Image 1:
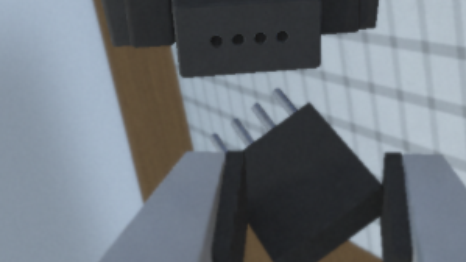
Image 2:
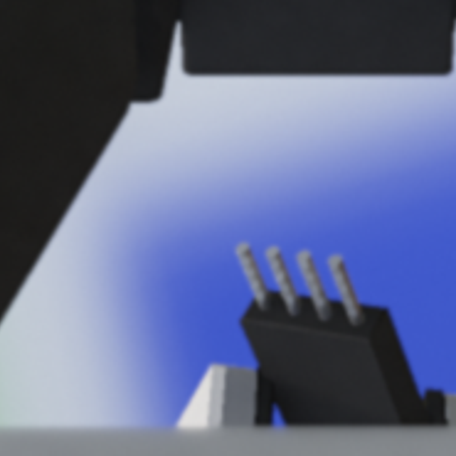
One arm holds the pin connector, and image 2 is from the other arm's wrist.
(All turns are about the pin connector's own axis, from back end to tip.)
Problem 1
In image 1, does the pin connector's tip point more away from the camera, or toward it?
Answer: Away
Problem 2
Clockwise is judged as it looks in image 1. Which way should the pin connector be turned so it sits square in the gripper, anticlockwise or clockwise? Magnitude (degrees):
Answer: 26° clockwise
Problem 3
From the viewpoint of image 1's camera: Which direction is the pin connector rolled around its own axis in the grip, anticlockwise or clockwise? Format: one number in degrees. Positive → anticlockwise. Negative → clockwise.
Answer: 26
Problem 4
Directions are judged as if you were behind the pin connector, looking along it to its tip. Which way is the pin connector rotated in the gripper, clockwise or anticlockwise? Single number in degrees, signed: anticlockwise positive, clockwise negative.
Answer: 26
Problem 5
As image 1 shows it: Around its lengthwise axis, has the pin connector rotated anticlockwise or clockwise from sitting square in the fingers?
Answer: Anticlockwise
